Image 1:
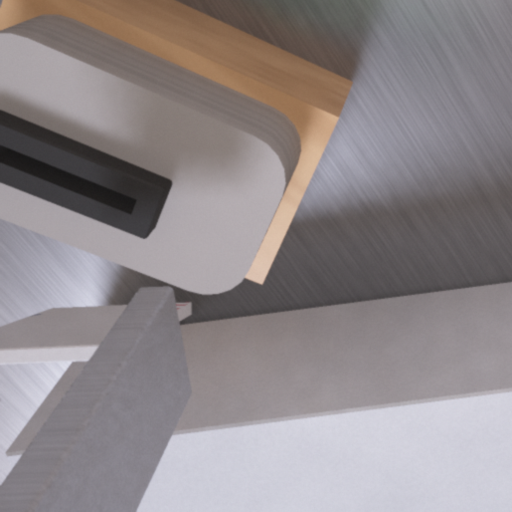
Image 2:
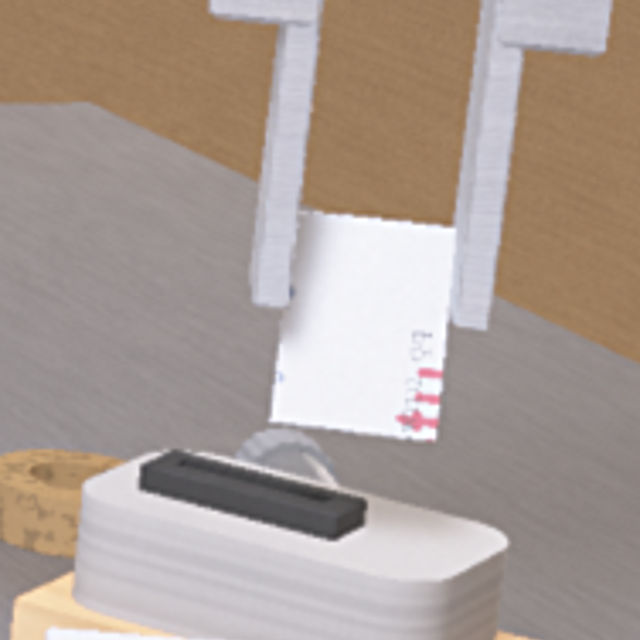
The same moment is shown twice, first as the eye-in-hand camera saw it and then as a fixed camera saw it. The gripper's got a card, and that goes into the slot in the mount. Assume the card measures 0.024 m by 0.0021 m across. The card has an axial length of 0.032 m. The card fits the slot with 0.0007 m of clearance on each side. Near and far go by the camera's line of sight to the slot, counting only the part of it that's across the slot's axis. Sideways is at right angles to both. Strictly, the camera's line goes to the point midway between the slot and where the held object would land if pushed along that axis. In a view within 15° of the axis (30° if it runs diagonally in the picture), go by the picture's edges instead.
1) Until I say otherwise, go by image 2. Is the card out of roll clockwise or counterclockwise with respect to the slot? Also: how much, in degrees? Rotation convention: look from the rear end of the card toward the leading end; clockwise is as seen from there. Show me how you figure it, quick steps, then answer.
Across its leading end, its midline runs from (271, 422) to (434, 441)
Matched to the slot, that would run from (277, 427) to (429, 436)
So it's rolled about 28° counterclockwise
=> Counterclockwise, 28°
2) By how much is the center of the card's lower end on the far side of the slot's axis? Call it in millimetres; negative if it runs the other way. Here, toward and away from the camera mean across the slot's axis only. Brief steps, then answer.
Image 2: leading end at (352, 431), slot at (253, 480)
Image 1: leading end at (122, 310), slot at (67, 180)
Let g be the gap along the axis, d the offset away from image 2's camera, and s the offset to the right in image 2
s ≈ 13.8 mm
In image 2 it looks 9.0 mm out along the axis: 0.96 g + 0.28 d = 9.0
In image 1 it looks 22.7 mm across the axis (down is positive): -0.75 d + 0.66 s = 22.7
Solving: g = 14.7 mm, d = -18.1 mm
=> -18.1
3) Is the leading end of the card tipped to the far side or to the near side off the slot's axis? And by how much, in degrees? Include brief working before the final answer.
If it were straight, the card would be seen about 74° from end-on
It's seen about 97° from end-on
Its rear end leans 97 - 74 = 23° to the far side, so its leading end points to the near side
=> Near side, 23°
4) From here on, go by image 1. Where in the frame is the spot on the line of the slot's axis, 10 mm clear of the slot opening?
(40, 203)
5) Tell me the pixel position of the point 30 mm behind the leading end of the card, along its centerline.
(29, 352)
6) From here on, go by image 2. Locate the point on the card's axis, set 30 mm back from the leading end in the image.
(372, 233)
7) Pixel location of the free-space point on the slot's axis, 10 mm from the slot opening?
(260, 418)
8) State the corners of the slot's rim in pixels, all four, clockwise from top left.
(174, 463), (185, 459), (333, 497), (323, 502)
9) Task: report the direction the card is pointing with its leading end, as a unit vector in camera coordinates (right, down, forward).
[-0.13, 0.98, -0.17]
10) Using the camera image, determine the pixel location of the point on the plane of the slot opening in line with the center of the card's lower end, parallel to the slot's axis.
(341, 527)
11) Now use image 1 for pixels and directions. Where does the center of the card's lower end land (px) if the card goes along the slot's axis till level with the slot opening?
(152, 268)
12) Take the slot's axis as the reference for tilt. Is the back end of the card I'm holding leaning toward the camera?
Yes.
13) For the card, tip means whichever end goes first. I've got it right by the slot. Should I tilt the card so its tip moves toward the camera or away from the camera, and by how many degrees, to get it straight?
Tip toward the camera, 17°
